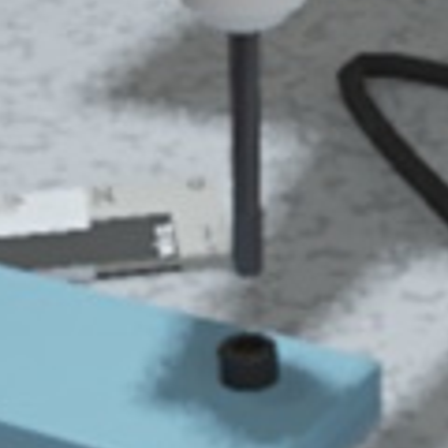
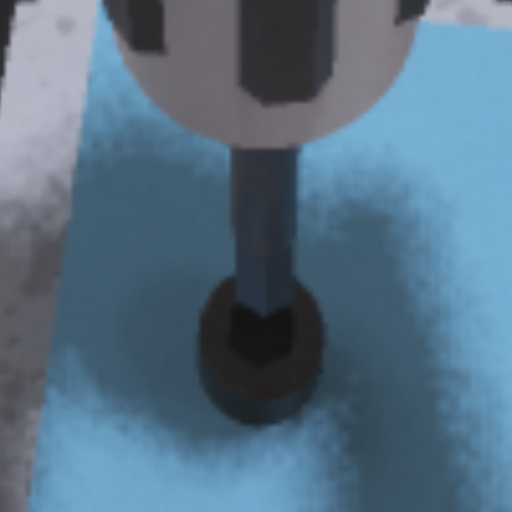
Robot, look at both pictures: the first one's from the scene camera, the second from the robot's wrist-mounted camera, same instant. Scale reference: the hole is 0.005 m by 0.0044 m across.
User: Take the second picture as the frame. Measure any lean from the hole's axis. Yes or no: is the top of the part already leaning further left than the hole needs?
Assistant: yes

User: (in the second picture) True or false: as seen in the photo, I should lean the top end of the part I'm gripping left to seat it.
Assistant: False
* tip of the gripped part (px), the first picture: (247, 273)
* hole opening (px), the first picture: (247, 345)
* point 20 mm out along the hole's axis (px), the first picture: (241, 215)
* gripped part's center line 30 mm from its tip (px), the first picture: (244, 69)
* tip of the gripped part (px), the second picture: (265, 284)
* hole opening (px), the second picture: (261, 330)
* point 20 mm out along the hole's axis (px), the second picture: (270, 207)
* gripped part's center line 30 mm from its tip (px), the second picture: (264, 77)
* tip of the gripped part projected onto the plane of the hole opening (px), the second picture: (260, 346)
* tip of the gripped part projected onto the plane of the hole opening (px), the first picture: (251, 342)

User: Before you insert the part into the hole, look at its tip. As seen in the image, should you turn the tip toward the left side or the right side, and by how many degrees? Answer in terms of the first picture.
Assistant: The right side, 2 degrees

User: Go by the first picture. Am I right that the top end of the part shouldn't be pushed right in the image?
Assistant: Yes
